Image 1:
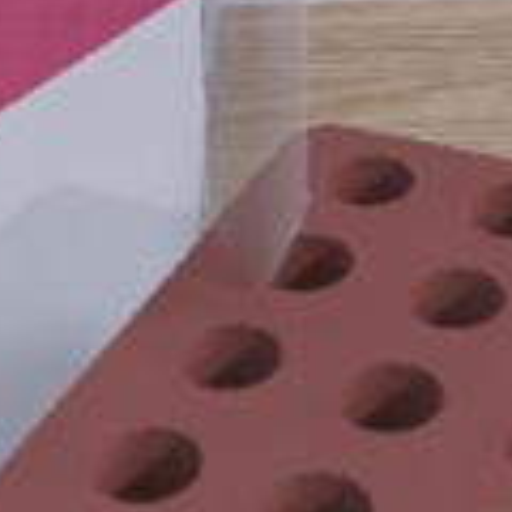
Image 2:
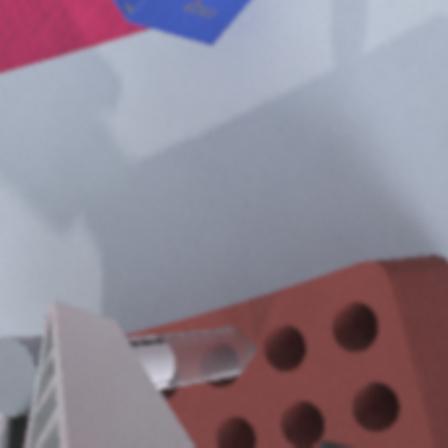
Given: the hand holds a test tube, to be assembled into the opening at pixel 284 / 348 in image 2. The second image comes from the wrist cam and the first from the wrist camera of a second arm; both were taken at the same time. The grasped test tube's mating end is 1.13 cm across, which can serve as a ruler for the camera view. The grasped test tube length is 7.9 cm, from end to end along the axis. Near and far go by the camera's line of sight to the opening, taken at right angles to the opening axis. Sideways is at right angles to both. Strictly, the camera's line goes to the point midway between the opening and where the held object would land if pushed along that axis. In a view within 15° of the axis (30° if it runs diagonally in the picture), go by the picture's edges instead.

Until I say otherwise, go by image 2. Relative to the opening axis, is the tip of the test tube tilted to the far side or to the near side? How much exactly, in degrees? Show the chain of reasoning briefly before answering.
If it were straight, the test tube would be seen about 35° from end-on
It's seen about 31° from end-on
Its tail end leans 35 - 31 = 4° to the near side, so its tip points to the far side
Answer: far side, 4 deg

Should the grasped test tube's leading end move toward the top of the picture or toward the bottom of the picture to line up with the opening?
down

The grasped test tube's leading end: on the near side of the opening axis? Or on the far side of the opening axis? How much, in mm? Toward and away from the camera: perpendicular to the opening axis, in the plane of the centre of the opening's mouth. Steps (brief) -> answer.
Image 2: tip at (251, 348), opening at (284, 348)
Image 1: tip at (259, 279), opening at (304, 262)
Let g be the gap along the axis, d the offset away from image 2's camera, and s the offset downward in image 2
s ≈ -1.4 mm
In image 2 it looks 7.6 mm out along the axis: 0.55 g + 0.84 d = 7.6
In image 1 it looks -1.6 mm out along the axis: 0.81 g - 0.49 d - 0.31 s = -1.6
Solving: g = 2.1 mm, d = 7.7 mm
Answer: far side, 7.7 mm
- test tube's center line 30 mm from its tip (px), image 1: (255, 42)
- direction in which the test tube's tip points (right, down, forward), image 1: [-0.01, 0.86, 0.50]
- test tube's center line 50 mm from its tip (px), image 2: (117, 367)
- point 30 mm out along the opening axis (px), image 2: (204, 361)
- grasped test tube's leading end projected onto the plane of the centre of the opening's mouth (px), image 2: (256, 347)
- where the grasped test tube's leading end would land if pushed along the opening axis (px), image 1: (260, 294)

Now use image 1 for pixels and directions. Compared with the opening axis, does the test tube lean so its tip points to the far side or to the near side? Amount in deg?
near side, 4 deg

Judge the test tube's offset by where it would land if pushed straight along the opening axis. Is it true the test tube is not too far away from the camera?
Yes

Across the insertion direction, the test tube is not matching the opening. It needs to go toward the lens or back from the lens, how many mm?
Back from the lens, 5.7 mm.
